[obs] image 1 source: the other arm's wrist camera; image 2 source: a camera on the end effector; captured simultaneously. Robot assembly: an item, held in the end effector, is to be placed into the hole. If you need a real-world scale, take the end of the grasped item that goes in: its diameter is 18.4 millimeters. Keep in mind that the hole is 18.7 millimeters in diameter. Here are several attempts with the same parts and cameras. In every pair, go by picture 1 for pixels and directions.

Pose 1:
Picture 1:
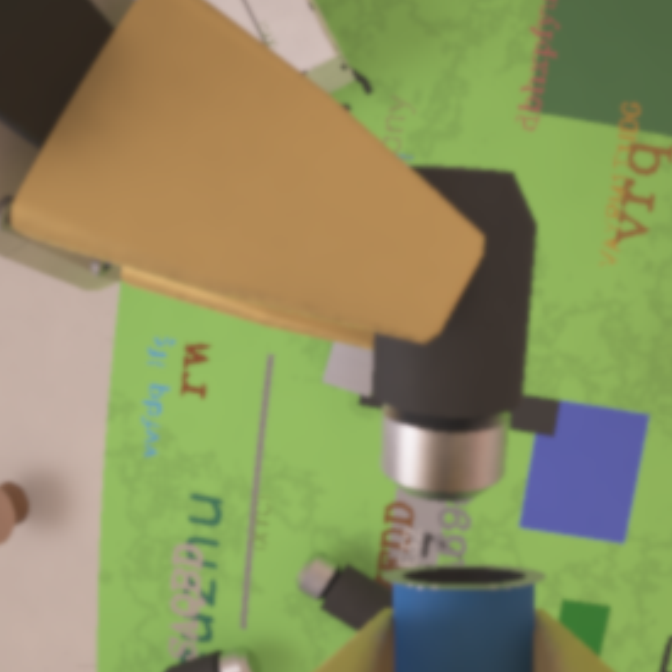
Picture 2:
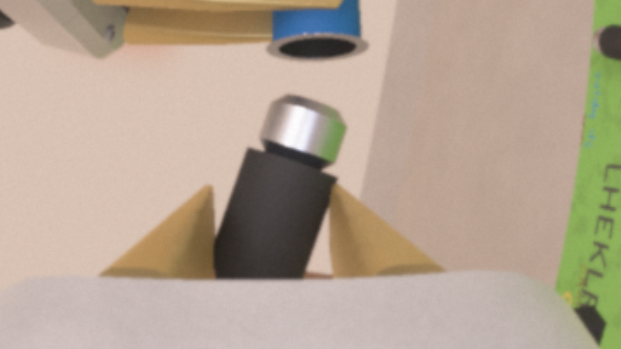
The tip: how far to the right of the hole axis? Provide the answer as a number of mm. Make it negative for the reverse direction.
-3.4
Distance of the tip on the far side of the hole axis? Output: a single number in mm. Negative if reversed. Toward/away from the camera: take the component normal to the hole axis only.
-1.7

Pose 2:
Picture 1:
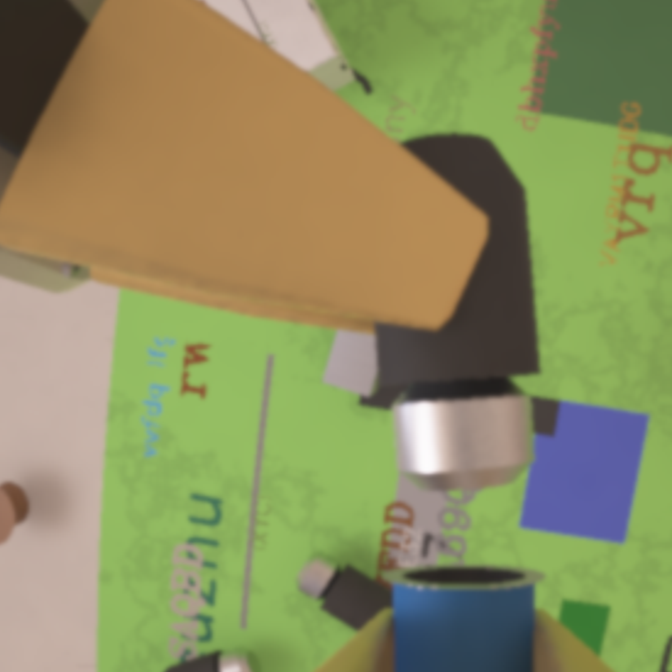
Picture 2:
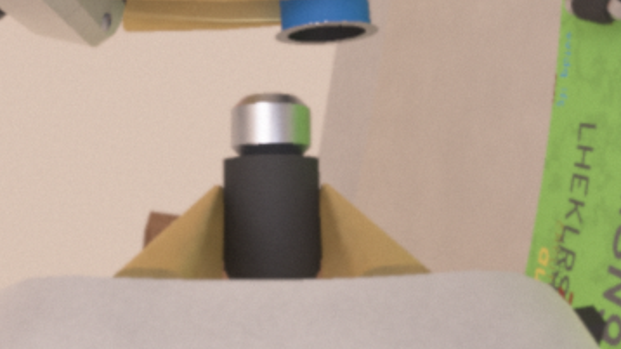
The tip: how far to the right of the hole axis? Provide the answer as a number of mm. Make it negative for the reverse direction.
+0.4
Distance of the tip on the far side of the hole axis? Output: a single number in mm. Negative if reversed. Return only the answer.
-14.1
